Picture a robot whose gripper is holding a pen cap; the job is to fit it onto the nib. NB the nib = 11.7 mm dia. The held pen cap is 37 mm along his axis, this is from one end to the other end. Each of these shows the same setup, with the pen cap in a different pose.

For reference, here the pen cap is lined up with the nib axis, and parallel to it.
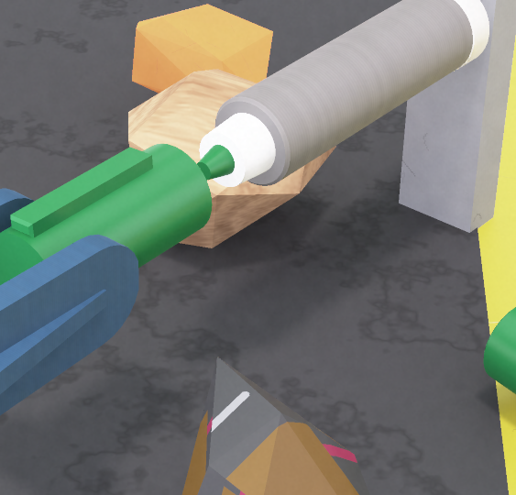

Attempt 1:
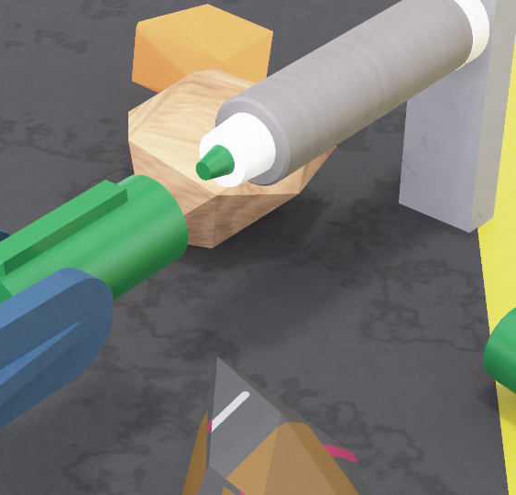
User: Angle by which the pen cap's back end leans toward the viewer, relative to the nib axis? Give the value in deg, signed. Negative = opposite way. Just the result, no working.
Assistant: -3

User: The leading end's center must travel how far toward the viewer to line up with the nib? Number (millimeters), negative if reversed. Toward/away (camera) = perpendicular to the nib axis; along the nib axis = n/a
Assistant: 5

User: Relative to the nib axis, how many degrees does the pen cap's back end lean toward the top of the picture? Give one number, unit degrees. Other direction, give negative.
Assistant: 0
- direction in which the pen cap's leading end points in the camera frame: [0.72, -0.44, 0.54]
